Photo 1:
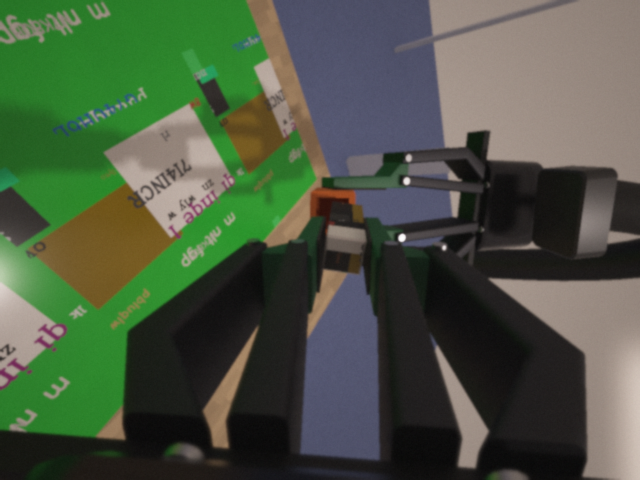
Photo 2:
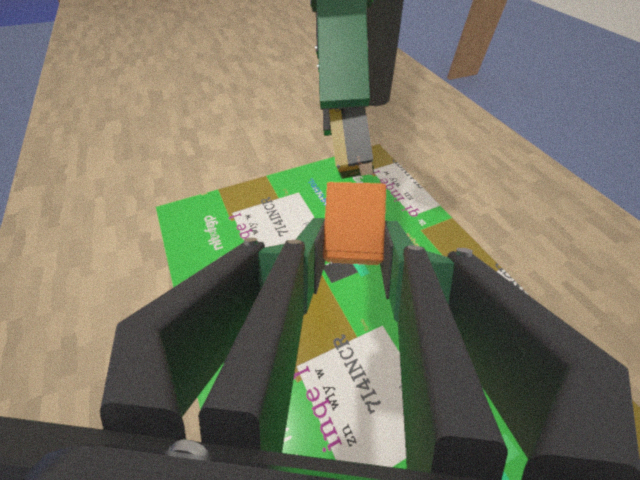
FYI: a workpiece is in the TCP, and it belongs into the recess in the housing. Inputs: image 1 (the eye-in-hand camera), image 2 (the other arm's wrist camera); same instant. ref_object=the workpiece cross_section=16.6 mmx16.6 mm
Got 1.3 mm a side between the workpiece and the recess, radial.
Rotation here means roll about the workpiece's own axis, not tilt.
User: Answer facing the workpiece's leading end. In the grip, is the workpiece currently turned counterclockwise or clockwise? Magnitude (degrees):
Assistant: 7 deg counterclockwise
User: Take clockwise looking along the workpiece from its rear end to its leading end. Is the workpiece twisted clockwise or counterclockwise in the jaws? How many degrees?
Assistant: 7 deg clockwise
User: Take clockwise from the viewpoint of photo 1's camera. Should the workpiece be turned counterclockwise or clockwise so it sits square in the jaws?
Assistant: Counterclockwise
